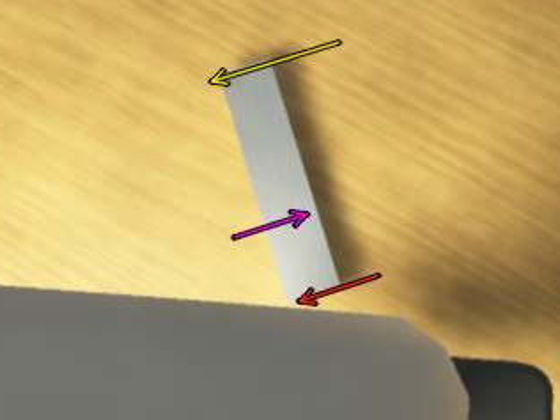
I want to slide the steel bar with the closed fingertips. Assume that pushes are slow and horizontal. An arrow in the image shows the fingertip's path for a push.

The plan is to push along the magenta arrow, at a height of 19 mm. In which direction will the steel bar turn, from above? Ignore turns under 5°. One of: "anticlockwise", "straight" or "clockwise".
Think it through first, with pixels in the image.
The push goes from (233, 237) to (306, 214).
In the image, it goes mostly right.
The center of mass is at (280, 182).
The push's line passes below the center of mass.
Pushing right, below the center of mass, turns it counterclockwise.
Answer: anticlockwise
